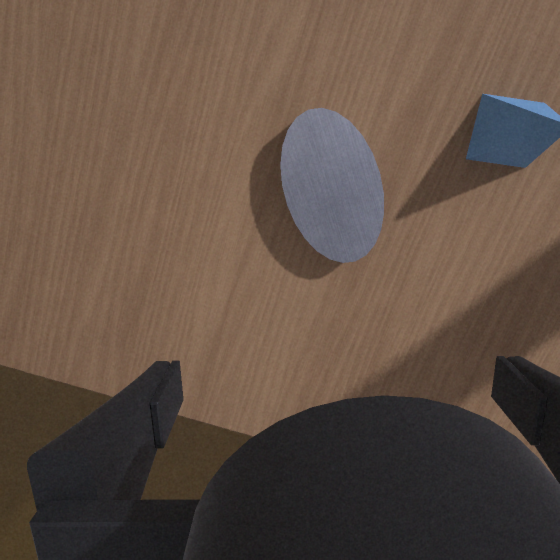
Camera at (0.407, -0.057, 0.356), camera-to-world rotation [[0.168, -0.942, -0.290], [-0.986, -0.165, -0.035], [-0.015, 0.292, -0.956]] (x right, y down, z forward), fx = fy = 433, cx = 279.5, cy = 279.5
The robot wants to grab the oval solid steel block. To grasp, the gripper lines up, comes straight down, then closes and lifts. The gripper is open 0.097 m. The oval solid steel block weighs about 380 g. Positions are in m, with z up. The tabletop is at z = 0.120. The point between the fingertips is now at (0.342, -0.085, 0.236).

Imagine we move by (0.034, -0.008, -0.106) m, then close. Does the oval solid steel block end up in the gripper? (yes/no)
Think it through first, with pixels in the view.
Open fingertips: (250, 222) and (436, 218)
Their height above the table: 0.010 m
Way in: clear.
The fingers overlap it by 0.007 m from their tips.
Width at the pads: 0.047 m
Once gripped, the pads press on it about 10° from head-on.
Weight: about 380 g
Center of mass: (331, 187), 0.017 m horizontally from the middle of where it's gripped
The pads can hold that.
Answer: yes

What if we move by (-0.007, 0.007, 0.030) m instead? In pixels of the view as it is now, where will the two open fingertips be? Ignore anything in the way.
(124, 462) and (512, 459)

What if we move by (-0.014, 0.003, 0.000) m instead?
(167, 416) and (468, 413)

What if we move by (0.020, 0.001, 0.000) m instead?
(183, 322) and (508, 317)

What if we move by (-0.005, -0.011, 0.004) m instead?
(213, 406) and (530, 402)
